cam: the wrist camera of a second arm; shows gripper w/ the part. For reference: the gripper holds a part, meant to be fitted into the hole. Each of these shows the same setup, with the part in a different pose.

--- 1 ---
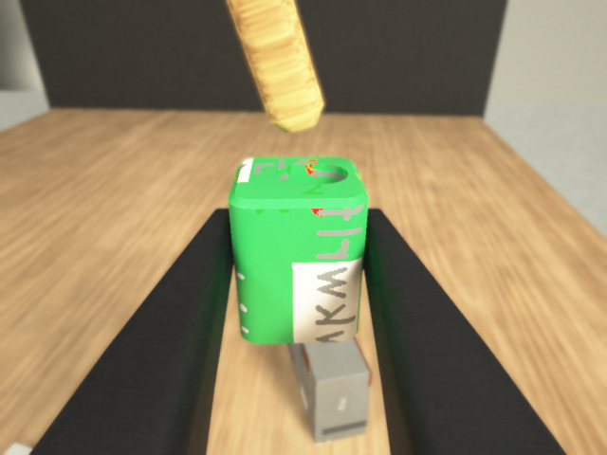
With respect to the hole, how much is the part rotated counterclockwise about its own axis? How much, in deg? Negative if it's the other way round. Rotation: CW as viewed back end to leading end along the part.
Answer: -2
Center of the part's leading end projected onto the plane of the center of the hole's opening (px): (301, 173)
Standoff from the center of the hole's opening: 13.3 mm

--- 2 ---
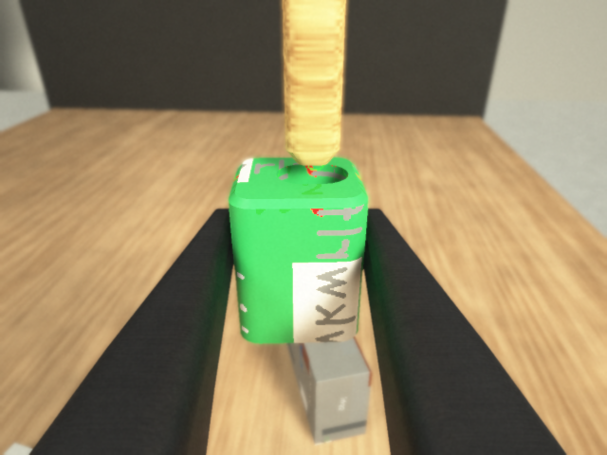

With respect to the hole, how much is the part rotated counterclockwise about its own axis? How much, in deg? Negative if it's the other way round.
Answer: 0
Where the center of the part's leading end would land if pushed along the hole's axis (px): (312, 173)
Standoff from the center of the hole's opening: 3.5 mm

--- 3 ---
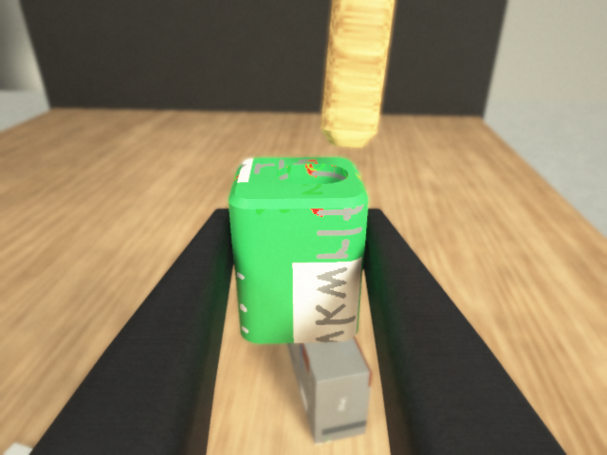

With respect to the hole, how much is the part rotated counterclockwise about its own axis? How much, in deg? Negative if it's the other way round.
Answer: 2
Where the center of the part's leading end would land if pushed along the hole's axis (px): (345, 175)
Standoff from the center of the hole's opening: 8.8 mm

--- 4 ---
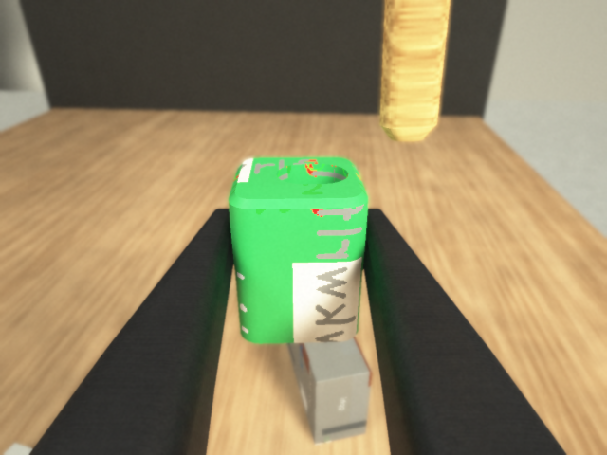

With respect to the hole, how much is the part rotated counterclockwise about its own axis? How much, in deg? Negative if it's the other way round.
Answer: -2
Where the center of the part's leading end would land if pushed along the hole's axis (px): (402, 174)
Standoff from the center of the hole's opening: 10.4 mm

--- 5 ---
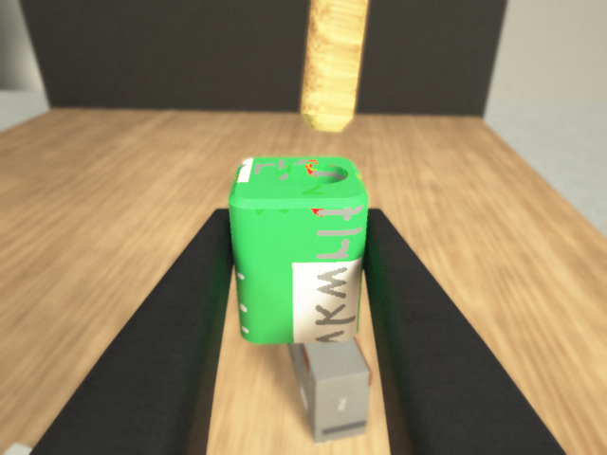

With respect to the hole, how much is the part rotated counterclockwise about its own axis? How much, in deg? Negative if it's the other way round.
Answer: 22
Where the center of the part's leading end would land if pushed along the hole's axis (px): (324, 168)
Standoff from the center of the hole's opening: 11.1 mm

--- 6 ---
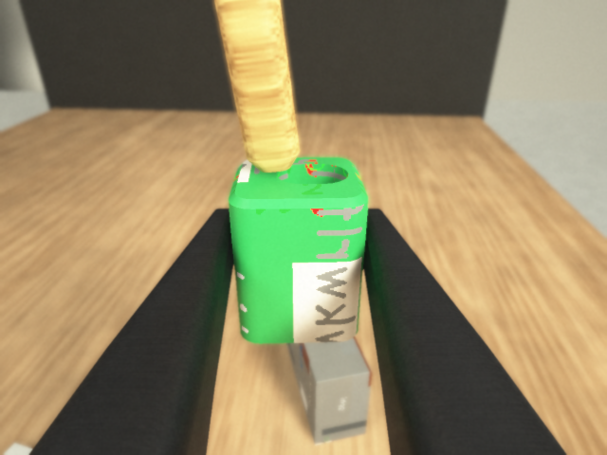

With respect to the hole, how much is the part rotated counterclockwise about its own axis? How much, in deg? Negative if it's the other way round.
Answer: -4
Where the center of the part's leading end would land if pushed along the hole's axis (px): (275, 173)
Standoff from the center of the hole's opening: 1.8 mm
